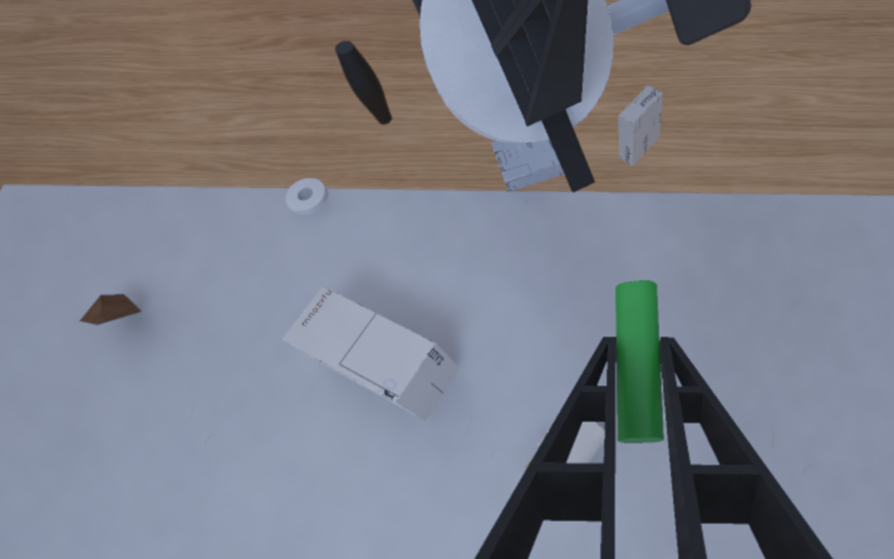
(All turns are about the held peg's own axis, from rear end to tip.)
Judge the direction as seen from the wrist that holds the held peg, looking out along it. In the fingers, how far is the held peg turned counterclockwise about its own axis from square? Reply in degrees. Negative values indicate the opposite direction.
12.8

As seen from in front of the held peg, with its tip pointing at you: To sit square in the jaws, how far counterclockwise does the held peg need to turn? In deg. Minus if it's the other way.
12.8

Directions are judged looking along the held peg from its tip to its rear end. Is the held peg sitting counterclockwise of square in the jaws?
No
